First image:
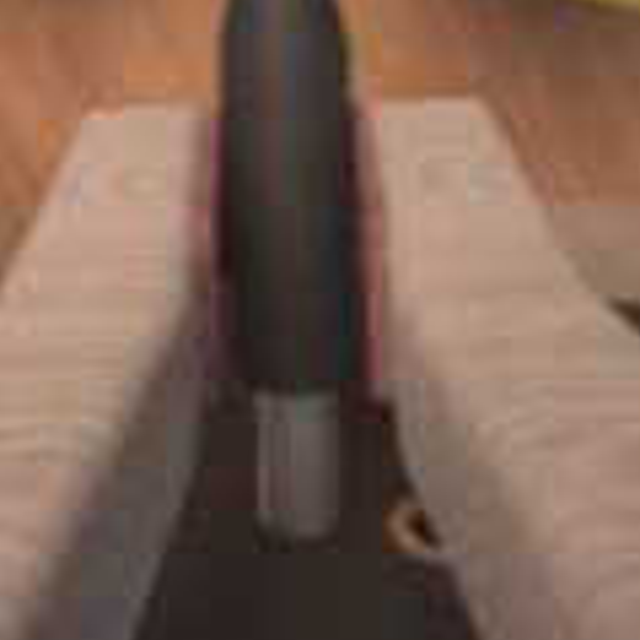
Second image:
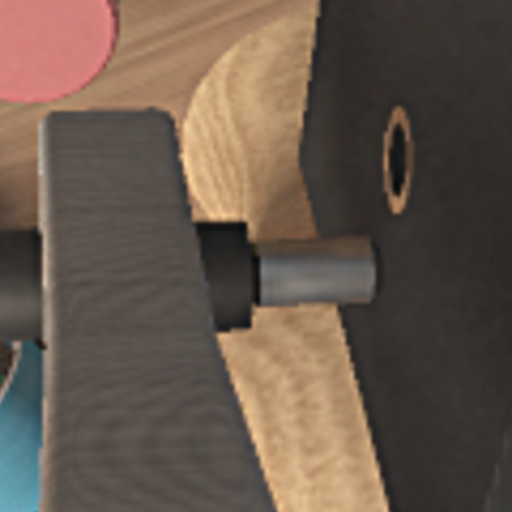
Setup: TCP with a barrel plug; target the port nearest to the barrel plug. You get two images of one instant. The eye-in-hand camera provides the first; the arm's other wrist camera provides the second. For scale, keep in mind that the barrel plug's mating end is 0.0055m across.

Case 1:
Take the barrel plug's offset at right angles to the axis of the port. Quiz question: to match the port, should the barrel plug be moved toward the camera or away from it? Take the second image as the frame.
Toward it
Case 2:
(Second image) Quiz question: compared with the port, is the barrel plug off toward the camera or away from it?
Away from it
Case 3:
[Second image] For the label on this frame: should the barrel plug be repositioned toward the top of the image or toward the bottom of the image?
Top
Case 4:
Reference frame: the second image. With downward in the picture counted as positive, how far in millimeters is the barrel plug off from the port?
+9 mm
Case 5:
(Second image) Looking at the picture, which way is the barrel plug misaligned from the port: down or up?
Down
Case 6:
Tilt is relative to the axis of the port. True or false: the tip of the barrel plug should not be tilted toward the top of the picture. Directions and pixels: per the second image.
True
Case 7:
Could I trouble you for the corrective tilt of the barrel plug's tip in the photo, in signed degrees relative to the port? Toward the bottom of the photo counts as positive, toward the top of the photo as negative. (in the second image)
+3°
